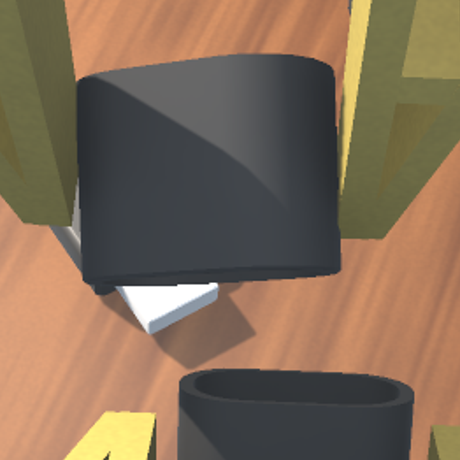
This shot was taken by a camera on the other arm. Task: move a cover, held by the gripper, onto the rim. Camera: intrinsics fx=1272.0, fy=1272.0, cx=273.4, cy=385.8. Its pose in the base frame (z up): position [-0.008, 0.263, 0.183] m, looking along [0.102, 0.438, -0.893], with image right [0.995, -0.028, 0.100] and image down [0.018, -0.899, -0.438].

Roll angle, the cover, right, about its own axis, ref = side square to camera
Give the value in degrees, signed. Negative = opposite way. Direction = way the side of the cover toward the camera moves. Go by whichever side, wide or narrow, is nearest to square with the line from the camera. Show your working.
Across its leading end, its midline runs from (95,285) to (334,270)
Square to the camera, that would run from (78,282) to (341,274)
So it's rolled about 25° left
Answer: -25

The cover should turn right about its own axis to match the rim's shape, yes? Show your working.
Across its leading end, its midline runs from (95,285) to (334,270)
Matched to the rim, that would run from (79,283) to (342,273)
So it's rolled about 22° left
Answer: Yes

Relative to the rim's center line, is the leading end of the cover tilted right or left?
Right

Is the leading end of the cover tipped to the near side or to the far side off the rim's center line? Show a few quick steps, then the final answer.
If it were straight, the cover would be seen about 80° from end-on
It's seen about 94° from end-on
Its rear end leans 94 - 80 = 14° to the far side, so its leading end points to the near side
Answer: Near side

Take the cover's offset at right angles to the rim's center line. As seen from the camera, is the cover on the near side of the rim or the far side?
far

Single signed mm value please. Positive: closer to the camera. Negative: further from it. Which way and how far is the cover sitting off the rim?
-14.8

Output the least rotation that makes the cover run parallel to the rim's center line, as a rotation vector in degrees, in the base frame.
[14, 2, -2]

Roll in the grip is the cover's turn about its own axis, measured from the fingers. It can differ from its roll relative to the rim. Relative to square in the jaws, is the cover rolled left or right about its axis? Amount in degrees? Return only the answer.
23° left

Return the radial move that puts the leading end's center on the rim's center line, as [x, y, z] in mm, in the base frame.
[7.4, -10.2, 11.7]

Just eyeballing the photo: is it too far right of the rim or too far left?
It's too far left.

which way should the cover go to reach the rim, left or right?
right

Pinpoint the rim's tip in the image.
(296,386)

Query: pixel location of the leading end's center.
(210,278)

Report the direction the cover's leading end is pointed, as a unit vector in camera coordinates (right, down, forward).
[0.04, 1.00, 0.02]

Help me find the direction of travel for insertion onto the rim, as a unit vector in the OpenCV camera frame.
[-0.04, 0.97, 0.26]

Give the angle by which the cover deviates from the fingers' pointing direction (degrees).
63

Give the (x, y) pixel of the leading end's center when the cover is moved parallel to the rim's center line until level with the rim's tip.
(208,346)

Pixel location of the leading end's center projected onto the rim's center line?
(300,311)

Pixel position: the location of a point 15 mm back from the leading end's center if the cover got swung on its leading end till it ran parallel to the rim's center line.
(215,128)
